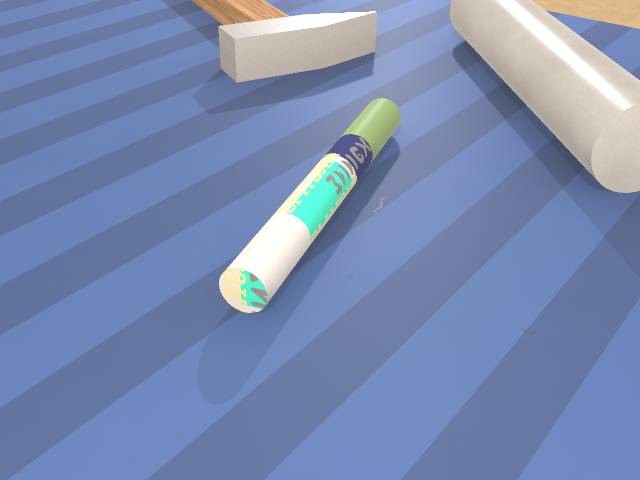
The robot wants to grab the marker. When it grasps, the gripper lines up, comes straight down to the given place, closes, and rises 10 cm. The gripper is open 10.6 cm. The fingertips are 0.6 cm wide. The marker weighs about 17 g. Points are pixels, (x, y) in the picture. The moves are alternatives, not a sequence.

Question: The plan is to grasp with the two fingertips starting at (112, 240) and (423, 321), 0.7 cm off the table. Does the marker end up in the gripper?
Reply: Yes.

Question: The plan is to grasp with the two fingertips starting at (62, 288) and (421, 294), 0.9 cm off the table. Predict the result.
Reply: A finger catches its edge, and pushes it aside.

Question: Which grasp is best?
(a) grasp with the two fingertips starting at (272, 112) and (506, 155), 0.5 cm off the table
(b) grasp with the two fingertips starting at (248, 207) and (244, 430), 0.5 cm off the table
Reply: (a)
